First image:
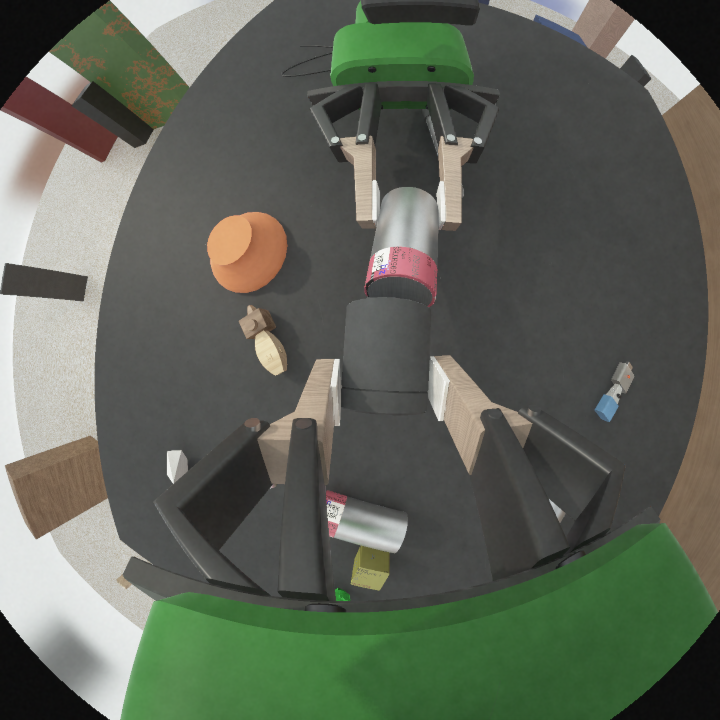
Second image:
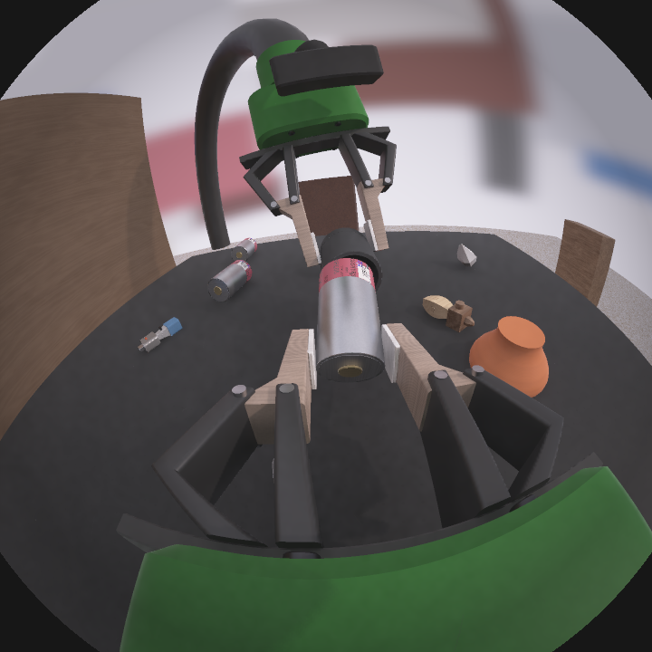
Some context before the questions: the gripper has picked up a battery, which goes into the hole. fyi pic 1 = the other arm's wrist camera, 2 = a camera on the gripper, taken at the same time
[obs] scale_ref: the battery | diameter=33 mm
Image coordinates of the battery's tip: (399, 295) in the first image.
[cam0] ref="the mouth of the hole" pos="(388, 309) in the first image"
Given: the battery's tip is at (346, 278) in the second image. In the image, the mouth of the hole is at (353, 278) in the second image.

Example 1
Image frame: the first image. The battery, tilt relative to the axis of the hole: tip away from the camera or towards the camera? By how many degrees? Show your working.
Tip at (399, 295)
50 mm back along its center line: (408, 220)
If it were straight, that would be at (401, 206)
The difference has a component of 12.0 px away from the camera
At about 1.02 px/mm, that's 12.0 / 1.02 = 11.8 mm
Its rear end leans asin(11.8 / 50) = 14° that way, so its tip points towards the camera
Answer: Towards, 14°
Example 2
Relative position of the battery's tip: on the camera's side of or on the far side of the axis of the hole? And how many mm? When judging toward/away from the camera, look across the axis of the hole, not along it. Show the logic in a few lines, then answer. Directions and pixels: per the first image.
The first image: tip at (399, 295), hole at (388, 309)
The second image: tip at (346, 278), hole at (353, 278)
Let g be the gap along the axis, d the offset away from the first image's camera, and s the offset to the right in the first image
s ≈ 4.9 mm
In the first image it looks 6.5 mm out along the axis: 0.97 g - 0.25 d = 6.5
In the second image it looks -1.3 mm out along the axis: 0.52 g + 0.84 d - 0.18 s = -1.3
Solving: g = 5.7 mm, d = -4.0 mm
Answer: Camera's side, 4.0 mm
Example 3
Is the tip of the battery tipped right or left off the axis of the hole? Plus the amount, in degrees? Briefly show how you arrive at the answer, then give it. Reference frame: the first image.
Tip at (399, 295)
50 mm back along its center line: (408, 220)
If it were straight, that would be at (401, 206)
The difference has a component of 8.2 px right
At about 1.88 px/mm, that's 8.2 / 1.88 = 4.4 mm
Its rear end leans asin(4.4 / 50) = 5° that way, so its tip points left
Answer: Left, 5°
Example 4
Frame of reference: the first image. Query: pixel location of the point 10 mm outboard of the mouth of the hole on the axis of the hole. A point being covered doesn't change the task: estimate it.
(389, 289)
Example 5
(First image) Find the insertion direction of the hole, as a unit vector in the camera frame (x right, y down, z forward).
[-0.06, 1.00, -0.06]
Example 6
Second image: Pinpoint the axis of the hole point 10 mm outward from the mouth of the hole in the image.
(355, 286)
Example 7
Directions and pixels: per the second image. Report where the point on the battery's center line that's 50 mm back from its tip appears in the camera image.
(349, 349)
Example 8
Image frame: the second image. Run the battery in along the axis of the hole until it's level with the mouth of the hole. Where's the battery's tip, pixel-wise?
(345, 273)
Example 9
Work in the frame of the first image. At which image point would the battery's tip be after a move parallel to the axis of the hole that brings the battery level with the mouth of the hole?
(399, 307)
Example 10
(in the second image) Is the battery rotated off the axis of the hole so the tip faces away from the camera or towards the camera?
Towards
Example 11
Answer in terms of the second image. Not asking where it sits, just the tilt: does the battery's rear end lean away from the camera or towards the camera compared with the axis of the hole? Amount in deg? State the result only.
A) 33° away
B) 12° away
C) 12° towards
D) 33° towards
B
